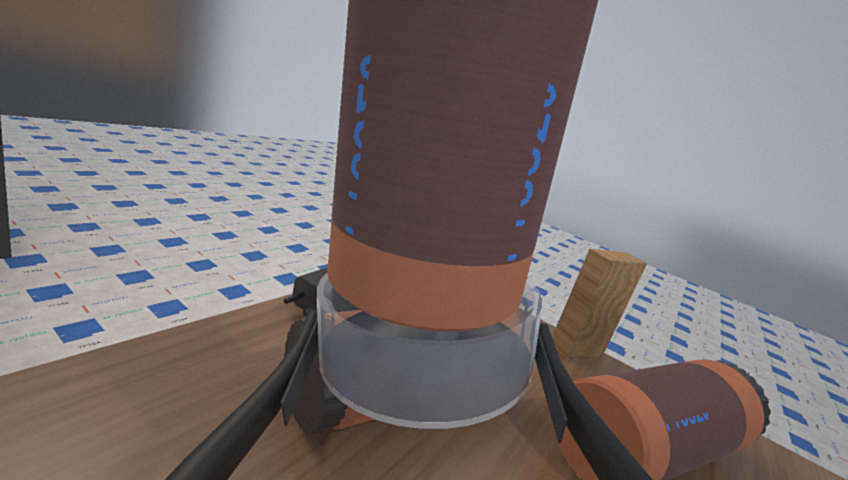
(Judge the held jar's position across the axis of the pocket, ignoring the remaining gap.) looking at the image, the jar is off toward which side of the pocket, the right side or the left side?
the left side
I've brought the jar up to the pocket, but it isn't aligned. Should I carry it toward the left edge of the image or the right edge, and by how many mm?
The right edge, 1.6 mm
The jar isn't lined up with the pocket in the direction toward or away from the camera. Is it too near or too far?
Too near
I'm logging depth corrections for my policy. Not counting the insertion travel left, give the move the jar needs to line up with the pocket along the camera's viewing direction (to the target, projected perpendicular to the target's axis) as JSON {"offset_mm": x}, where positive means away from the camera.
{"offset_mm": 4.9}
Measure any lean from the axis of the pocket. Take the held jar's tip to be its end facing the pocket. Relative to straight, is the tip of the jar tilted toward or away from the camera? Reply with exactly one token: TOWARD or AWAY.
AWAY
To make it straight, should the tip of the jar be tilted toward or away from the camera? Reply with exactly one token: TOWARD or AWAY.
TOWARD
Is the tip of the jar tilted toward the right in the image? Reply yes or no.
no
